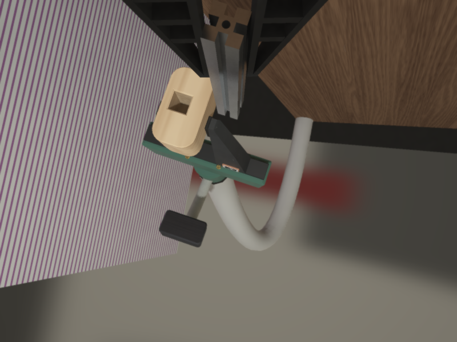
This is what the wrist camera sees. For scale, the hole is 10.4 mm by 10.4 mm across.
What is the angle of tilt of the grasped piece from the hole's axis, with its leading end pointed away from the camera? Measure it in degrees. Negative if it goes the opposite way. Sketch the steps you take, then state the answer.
If it were straight, the grasped piece would be seen about 19° from end-on
It's seen about 16° from end-on
Its tail end leans 19 - 16 = 3° closer to the camera, so its leading end points farther from the camera
Answer: 3

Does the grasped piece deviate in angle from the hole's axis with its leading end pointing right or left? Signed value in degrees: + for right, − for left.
2

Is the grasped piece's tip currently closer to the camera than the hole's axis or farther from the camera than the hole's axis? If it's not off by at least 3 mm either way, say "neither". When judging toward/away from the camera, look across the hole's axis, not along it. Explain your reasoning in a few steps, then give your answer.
Leading end at x=230, y=107, hole at x=180, y=102
Gap along the axis ≈ 10.9 mm
Pushed straight in, it lands at x=230, y=113
Its miss has a component of 24.5 px closer to the camera
Scale that way ≈ 1.81 px/mm
Offset = 24.5 / 1.81 = 13.5 mm
Answer: closer

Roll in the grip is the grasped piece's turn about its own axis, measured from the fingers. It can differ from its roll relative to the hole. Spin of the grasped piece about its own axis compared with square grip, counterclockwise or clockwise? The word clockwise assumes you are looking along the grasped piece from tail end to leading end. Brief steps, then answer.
Across its leading end, its midline runs from x=221, y=103 to x=240, y=110
Square in the fingers, that would run from x=220, y=107 to x=240, y=106
So it's rolled about 19° clockwise
Answer: clockwise

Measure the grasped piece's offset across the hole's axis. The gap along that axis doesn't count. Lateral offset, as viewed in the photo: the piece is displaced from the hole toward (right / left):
Right

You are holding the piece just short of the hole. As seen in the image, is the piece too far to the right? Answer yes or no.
Yes

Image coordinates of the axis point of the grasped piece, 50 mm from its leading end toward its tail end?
x=228, y=63

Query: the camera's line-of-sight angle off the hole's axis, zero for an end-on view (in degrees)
22 degrees

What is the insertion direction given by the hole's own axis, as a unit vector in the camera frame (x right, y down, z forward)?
[0.01, 0.10, 0.99]

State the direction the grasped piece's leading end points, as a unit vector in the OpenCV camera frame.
[0.02, 0.05, 1.00]

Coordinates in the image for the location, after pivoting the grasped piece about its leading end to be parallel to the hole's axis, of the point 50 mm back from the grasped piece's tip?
x=230, y=55
